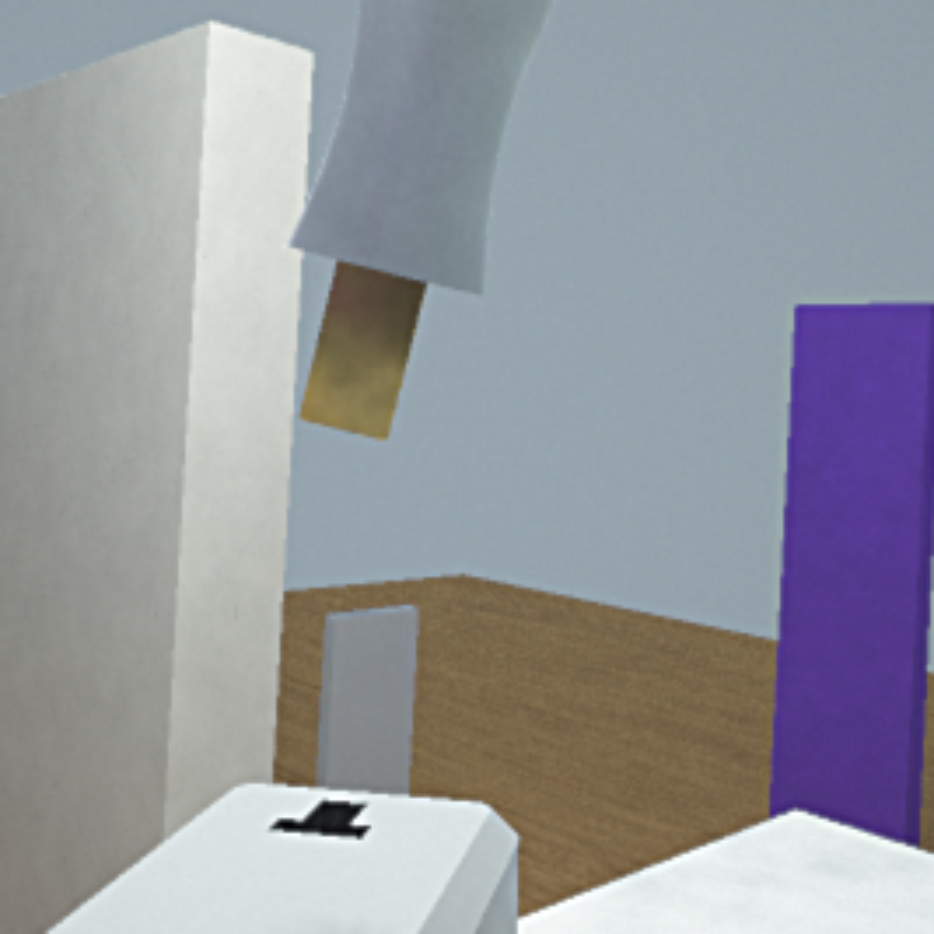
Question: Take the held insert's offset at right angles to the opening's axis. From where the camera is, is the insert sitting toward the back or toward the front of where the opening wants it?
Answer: front
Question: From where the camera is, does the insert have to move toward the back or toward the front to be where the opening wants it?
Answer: back
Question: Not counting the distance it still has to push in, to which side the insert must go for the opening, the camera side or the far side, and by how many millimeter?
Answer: To the far side, 4 mm.
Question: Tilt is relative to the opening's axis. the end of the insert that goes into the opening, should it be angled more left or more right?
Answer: right
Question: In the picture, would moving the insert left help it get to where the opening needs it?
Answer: Yes
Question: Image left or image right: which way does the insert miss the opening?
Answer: Image right
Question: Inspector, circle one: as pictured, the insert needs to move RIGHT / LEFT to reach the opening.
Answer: Left
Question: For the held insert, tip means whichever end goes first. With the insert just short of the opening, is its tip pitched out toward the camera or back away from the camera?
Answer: Back away from the camera
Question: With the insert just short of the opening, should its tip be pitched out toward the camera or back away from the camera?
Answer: Out toward the camera
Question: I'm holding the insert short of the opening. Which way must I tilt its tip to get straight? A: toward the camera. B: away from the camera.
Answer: A
